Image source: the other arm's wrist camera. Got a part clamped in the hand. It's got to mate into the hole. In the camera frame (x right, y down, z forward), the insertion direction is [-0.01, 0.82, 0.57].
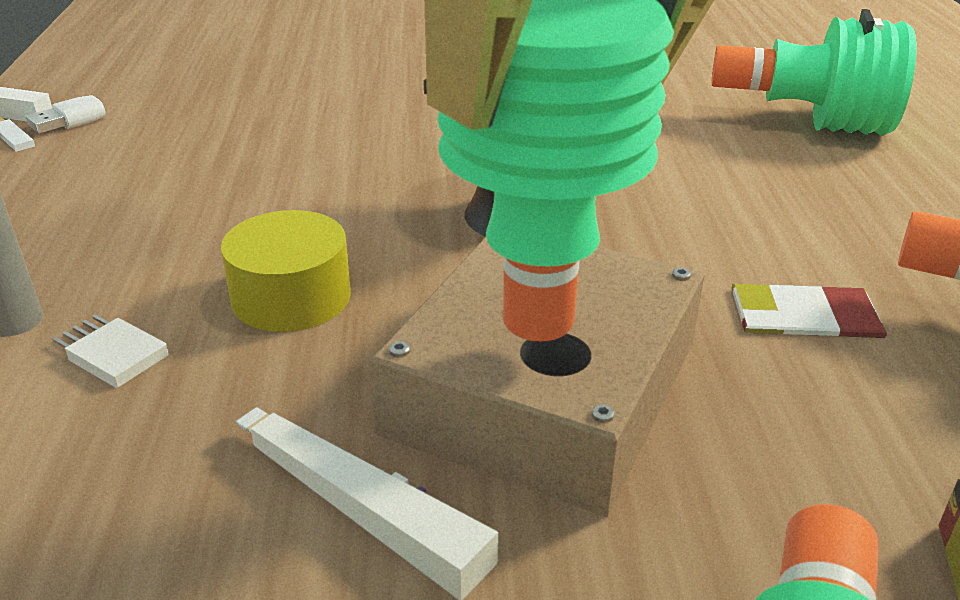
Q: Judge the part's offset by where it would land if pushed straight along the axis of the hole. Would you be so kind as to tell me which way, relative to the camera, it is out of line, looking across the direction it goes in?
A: Toward the camera
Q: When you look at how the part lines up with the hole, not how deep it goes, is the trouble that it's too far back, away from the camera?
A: No
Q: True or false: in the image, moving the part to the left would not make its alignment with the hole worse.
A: False
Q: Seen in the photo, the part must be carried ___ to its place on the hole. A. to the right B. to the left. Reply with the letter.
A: A
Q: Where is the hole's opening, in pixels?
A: x=555, y=353
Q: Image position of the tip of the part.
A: x=538, y=320
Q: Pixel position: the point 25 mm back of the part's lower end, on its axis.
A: x=542, y=233
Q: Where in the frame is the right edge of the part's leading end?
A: x=572, y=322
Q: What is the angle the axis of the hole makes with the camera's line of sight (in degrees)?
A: 52°
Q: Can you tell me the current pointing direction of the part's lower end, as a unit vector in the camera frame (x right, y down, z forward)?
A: [-0.01, 0.82, 0.57]
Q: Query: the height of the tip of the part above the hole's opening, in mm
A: 10.5 mm
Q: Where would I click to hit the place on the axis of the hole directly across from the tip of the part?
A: x=557, y=320
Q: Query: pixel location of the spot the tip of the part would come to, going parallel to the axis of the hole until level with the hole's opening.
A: x=536, y=353
